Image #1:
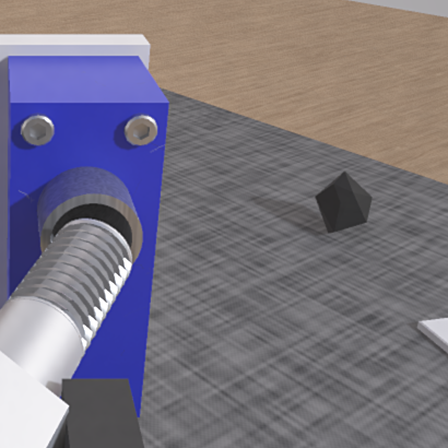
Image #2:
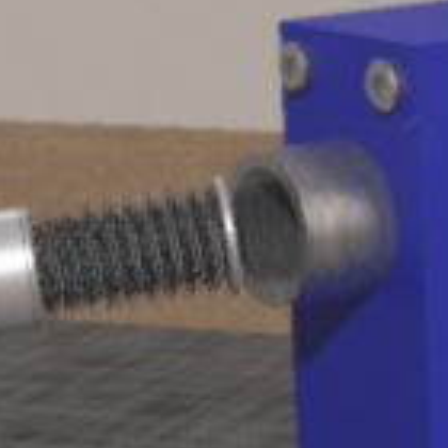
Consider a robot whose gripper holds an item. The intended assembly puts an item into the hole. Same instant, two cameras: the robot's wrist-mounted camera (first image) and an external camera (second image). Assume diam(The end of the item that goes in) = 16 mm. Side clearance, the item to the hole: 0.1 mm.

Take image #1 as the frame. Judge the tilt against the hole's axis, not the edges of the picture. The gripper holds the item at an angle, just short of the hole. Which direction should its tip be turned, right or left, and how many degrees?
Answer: Left, 27 degrees
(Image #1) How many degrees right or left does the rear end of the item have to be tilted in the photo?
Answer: 27° right.
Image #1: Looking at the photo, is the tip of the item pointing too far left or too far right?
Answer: It's pointing too far right.
